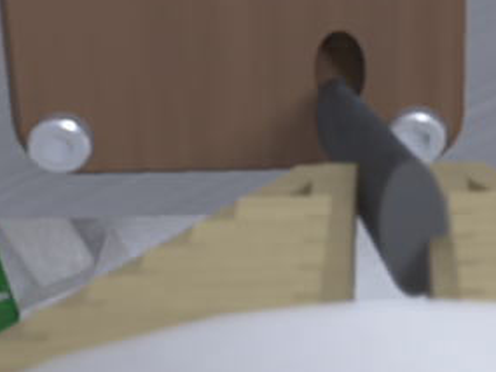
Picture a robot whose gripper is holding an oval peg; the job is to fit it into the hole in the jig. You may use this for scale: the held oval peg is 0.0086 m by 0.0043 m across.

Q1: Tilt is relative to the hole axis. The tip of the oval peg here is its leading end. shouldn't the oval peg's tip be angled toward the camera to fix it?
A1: yes

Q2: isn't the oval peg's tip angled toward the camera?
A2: no

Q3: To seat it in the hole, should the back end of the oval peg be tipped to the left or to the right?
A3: left

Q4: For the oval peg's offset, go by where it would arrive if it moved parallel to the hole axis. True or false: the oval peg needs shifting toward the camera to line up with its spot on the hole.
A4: True

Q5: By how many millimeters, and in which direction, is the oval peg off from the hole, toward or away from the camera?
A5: 4.1 mm away from the camera
